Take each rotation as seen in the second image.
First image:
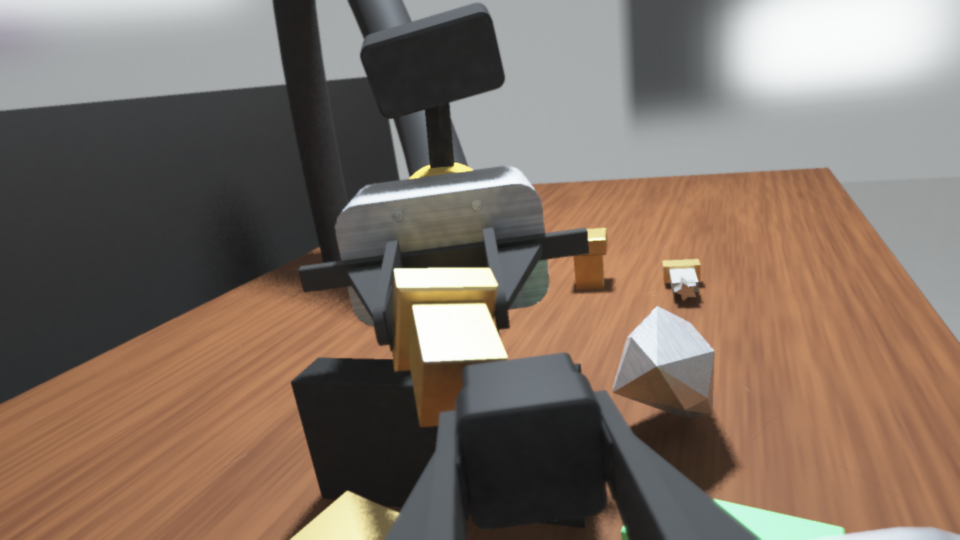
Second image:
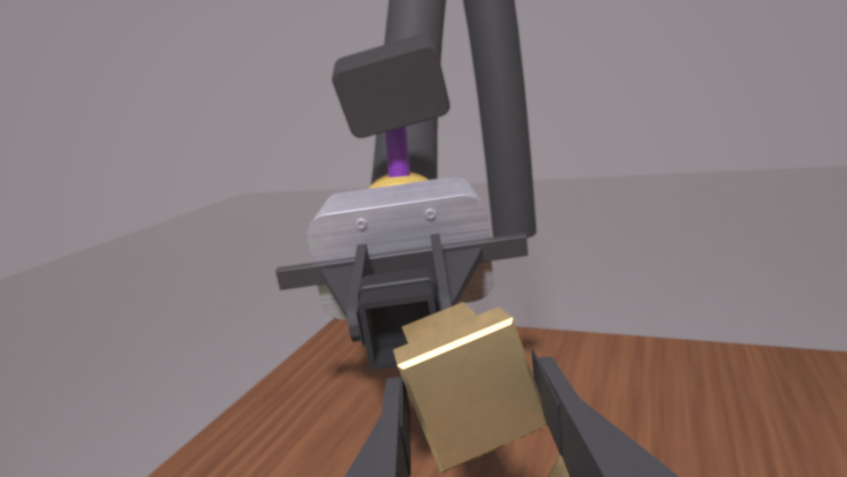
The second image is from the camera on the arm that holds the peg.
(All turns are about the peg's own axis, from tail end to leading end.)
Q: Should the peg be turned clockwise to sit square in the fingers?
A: Yes
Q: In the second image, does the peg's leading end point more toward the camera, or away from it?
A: Away
